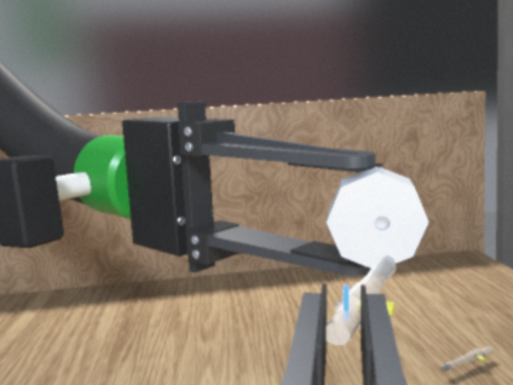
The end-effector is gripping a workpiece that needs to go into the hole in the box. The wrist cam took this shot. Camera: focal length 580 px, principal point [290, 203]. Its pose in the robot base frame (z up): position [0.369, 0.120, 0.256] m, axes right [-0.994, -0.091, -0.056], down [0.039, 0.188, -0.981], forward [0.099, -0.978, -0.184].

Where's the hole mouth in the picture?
[382, 223]
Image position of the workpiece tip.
[387, 262]
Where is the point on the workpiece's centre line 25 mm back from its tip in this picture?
[371, 285]
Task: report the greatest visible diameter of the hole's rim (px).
15
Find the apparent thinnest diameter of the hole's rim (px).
15
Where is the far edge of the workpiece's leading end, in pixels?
[389, 269]
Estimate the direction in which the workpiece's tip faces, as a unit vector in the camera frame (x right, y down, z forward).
[0.37, -0.22, 0.90]
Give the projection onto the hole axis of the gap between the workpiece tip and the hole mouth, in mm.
29.0
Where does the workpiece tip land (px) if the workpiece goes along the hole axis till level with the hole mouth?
[382, 240]
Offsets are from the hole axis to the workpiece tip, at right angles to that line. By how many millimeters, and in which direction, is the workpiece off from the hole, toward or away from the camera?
6.9 mm away from the camera
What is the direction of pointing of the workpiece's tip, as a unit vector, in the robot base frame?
[-0.29, -0.96, 0.03]
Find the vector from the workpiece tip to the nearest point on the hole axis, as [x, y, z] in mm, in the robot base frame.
[0.0, 0.2, 7.0]
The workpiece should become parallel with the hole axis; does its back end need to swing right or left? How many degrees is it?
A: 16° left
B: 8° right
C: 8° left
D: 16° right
D
